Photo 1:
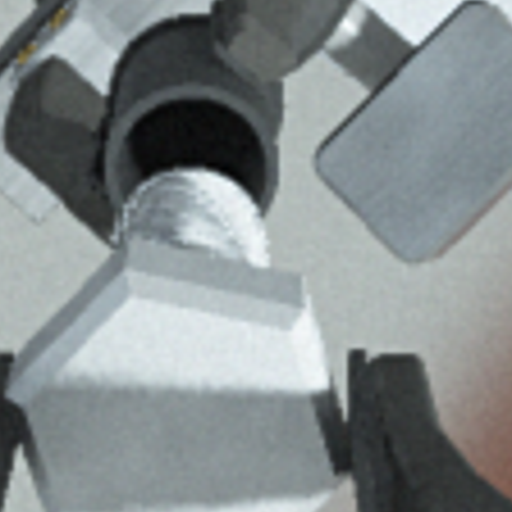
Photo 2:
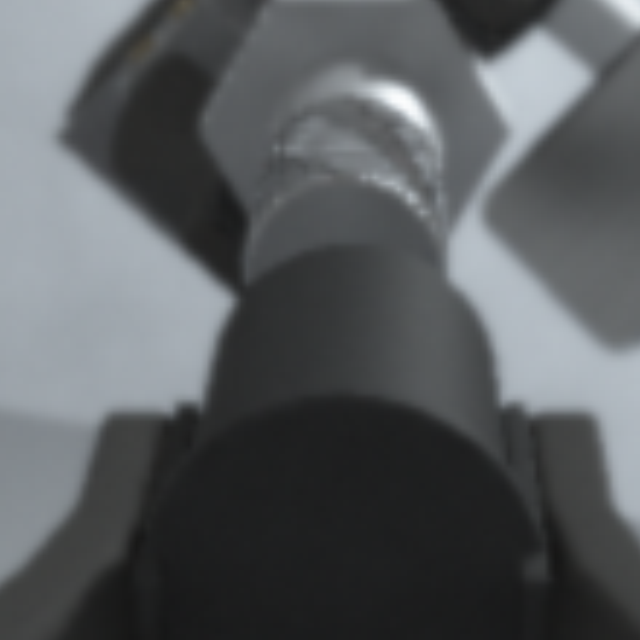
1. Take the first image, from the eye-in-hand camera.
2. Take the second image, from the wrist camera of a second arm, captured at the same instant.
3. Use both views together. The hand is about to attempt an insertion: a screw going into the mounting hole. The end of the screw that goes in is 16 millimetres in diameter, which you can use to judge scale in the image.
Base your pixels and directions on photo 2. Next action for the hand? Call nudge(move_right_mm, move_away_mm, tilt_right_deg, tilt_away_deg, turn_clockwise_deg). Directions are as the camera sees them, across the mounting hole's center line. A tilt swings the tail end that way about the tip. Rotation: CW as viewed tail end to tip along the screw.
nudge(1.1, 0.9, 0, 0, 0)
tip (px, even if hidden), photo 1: [189, 239]
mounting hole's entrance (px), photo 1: [192, 170]
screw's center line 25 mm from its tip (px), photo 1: [185, 312]
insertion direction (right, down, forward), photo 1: [0.01, -0.34, 0.94]
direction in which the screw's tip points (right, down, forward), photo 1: [0.01, -0.34, 0.94]
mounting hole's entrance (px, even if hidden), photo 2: [353, 383]
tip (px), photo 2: [345, 274]
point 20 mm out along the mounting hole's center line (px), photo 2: [358, 301]
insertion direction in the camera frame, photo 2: [0.00, 0.34, -0.94]
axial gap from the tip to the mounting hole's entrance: 23.8 mm
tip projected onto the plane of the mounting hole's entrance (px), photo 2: [338, 369]
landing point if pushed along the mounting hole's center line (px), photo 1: [192, 182]
